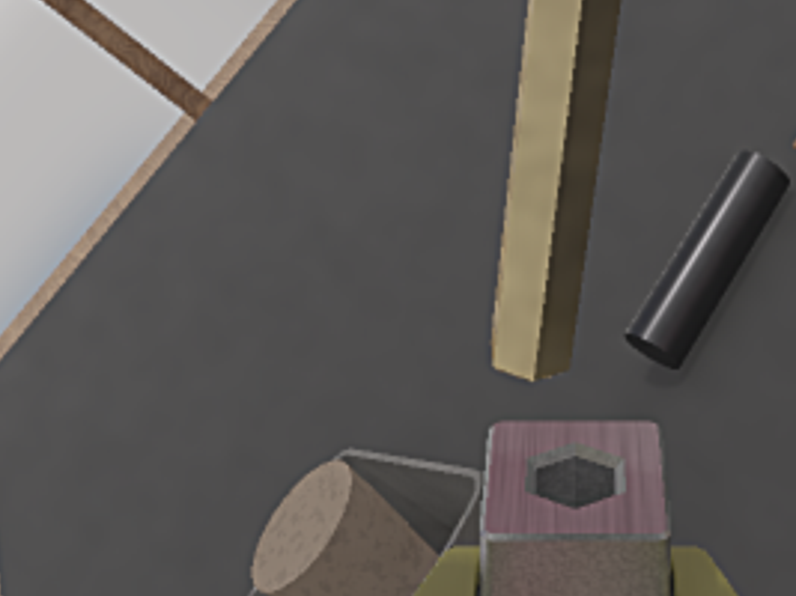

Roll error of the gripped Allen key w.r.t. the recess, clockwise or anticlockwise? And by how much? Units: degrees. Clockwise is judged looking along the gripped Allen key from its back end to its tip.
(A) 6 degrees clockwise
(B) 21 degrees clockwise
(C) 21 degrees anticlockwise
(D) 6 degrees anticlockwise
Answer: D
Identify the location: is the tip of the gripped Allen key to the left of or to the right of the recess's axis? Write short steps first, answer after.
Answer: Tip at (529, 360), recess at (575, 474)
Gap along the axis ≈ 11.4 mm
Pushed straight in, it lands at (531, 470)
Its miss has a component of 44.2 px to the left
Scale that way ≈ 11.15 px/mm
Offset = 44.2 / 11.15 = 4.0 mm
Answer: Left
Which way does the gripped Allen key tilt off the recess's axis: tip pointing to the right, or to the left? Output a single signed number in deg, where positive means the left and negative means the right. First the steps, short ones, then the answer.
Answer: Tip at (529, 360)
30 mm back along its center line: (570, 35)
If it were straight, that would be at (524, 29)
The difference has a component of 45.4 px to the right
At about 12.82 px/mm, that's 45.4 / 12.82 = 3.5 mm
Its back end leans asin(3.5 / 30) = 7° that way, so its tip points to the left
Answer: 7
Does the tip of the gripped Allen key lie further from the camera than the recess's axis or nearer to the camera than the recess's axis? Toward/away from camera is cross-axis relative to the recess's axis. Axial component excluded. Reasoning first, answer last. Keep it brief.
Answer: Tip at (529, 360), recess at (575, 474)
Gap along the axis ≈ 11.4 mm
Pushed straight in, it lands at (531, 470)
Its miss has a component of 4.8 px further from the camera
Scale that way ≈ 6.54 px/mm
Offset = 4.8 / 6.54 = 0.7 mm
Answer: Further
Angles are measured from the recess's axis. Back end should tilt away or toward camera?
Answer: away
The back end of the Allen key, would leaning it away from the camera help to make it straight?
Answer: Yes
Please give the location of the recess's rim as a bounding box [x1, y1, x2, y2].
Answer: [534, 449, 615, 500]
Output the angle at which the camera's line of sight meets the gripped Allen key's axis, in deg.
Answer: 57
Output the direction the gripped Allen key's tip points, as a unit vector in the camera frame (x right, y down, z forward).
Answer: [-0.12, 0.89, 0.43]
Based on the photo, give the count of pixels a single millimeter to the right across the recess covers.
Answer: 11.2
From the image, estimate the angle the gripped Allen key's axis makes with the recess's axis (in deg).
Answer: 7
